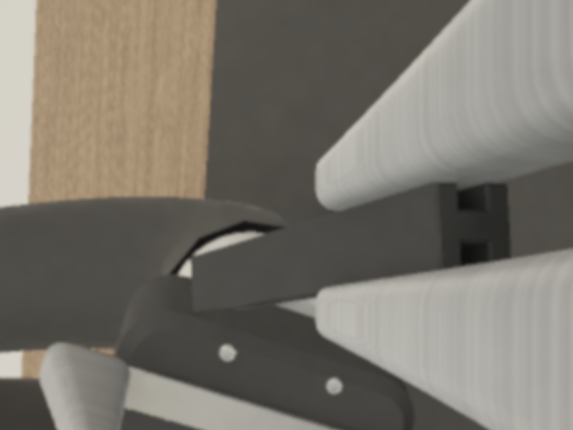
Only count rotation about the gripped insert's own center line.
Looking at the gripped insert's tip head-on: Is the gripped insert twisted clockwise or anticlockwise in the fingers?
clockwise
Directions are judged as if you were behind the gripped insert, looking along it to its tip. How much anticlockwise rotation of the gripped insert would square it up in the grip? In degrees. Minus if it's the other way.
-3.8
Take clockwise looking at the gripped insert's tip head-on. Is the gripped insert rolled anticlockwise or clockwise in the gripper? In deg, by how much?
clockwise, 3.8°
